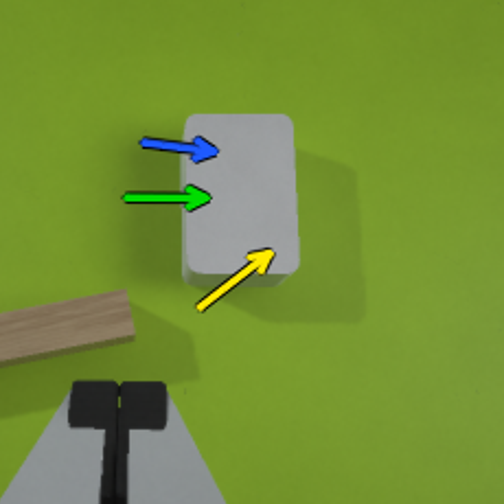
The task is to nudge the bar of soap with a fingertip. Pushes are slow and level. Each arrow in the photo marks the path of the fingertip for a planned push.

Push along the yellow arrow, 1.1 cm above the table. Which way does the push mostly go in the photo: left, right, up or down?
right

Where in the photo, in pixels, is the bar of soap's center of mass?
(236, 201)

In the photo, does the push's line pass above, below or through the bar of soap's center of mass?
Below it

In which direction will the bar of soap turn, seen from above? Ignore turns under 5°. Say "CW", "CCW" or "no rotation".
CCW
